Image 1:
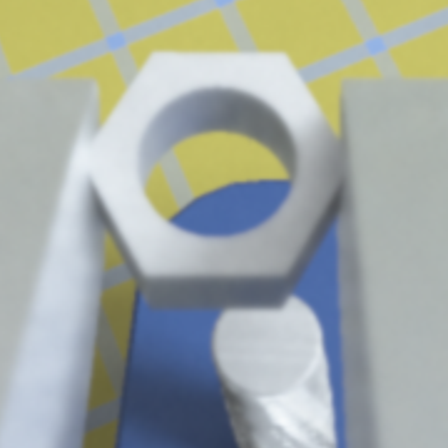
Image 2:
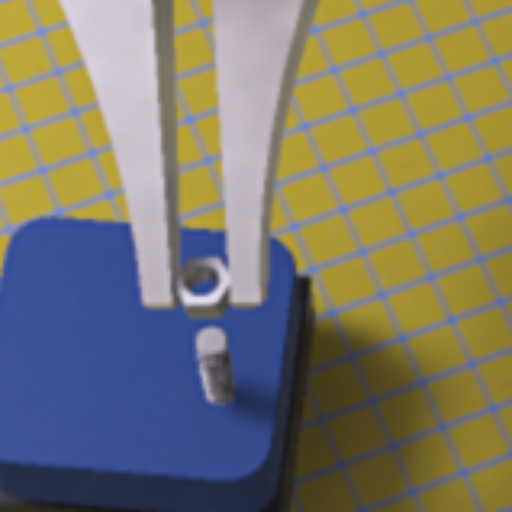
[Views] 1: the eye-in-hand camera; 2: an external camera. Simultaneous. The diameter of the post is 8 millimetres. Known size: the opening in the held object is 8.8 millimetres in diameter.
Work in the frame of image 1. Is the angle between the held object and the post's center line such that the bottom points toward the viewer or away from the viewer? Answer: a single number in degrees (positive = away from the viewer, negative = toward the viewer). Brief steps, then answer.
If it were straight, the held object would be seen about 24° from end-on
It's seen about 19° from end-on
Its back end leans 24 - 19 = 5° toward the viewer, so its bottom points away from the viewer
Answer: 5

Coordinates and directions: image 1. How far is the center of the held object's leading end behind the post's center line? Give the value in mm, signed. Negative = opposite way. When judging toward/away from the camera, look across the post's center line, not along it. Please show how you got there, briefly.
Image 1: bottom at (218, 202), post at (266, 341)
Image 2: bottom at (206, 296), post at (211, 340)
Let g be the gap along the axis, d the offset away from image 1's camera, and s the offset to the right in image 1
s ≈ -1.0 mm
In image 1 it looks 8.3 mm out along the axis: 0.33 g + 0.94 d + 0.01 s = 8.3
In image 2 it looks 10.5 mm out along the axis: 0.48 g - 0.88 d - 0.01 s = 10.5
Solving: g = 23.2 mm, d = 0.7 mm
Answer: 0.7

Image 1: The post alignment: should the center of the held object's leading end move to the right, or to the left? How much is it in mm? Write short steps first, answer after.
Bottom at (218, 202), post at (266, 341)
Gap along the axis ≈ 23.2 mm
Pushed straight on, it lands at (250, 336)
Its miss has a component of 14.0 px to the left
Scale that way ≈ 14.34 px/mm
Offset = 14.0 / 14.34 = 1.0 mm
Answer: Right, 1.0 mm

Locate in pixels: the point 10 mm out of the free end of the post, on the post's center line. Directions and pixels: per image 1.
(254, 290)

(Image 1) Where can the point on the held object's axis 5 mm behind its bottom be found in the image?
(217, 172)

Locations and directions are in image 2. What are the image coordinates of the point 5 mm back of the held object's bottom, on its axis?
(203, 285)

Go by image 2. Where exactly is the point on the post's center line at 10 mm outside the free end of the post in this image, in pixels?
(207, 321)

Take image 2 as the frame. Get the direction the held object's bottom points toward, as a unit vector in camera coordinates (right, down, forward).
[0.07, 0.45, 0.89]

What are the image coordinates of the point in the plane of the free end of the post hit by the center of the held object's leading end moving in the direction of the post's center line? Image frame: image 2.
(215, 342)
